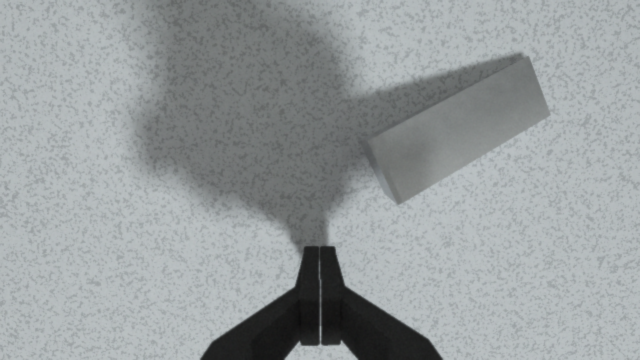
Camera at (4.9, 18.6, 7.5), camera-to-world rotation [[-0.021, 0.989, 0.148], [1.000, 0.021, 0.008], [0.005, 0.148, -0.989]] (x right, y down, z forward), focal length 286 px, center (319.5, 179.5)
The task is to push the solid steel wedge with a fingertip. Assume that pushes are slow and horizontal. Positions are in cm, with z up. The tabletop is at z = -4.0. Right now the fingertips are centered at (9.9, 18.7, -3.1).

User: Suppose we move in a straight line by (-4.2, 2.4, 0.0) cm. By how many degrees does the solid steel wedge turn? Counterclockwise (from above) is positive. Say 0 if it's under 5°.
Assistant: -10
